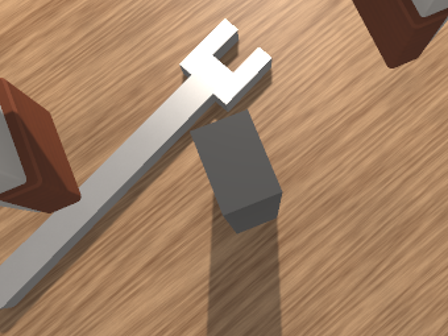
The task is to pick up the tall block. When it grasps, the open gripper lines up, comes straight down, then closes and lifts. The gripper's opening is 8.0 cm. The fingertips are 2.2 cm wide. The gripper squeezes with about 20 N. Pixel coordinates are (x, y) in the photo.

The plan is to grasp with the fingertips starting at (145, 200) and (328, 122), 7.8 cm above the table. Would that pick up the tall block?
No.
